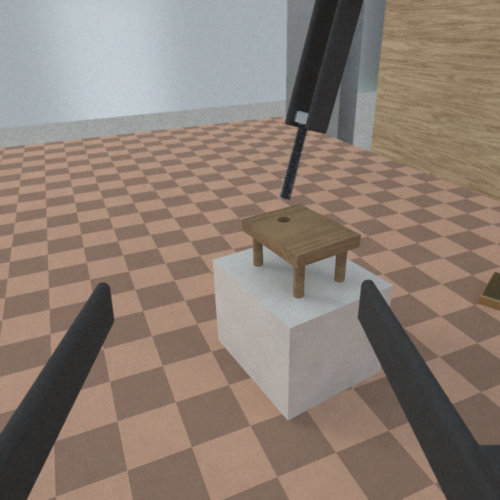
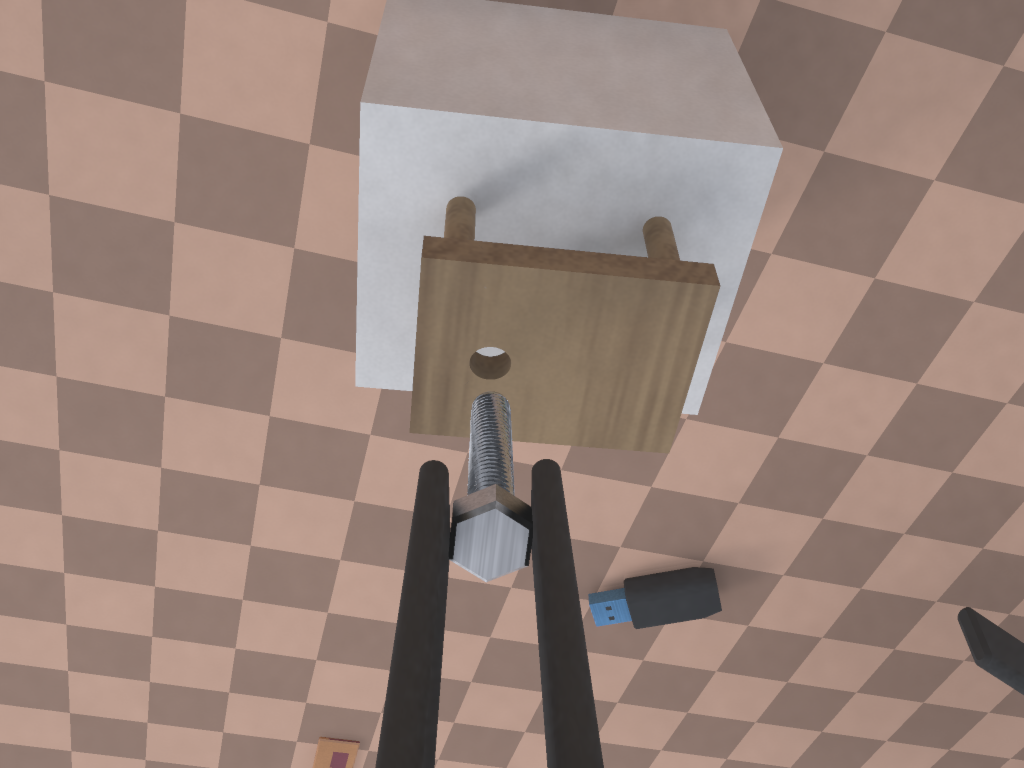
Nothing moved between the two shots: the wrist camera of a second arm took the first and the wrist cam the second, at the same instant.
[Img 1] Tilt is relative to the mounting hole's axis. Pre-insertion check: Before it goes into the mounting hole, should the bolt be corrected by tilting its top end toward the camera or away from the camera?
Its top end should be tilted 12.0° toward the camera.
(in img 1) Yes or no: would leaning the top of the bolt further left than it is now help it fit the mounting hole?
yes
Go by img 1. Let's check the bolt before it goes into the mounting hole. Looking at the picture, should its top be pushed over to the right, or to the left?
Left
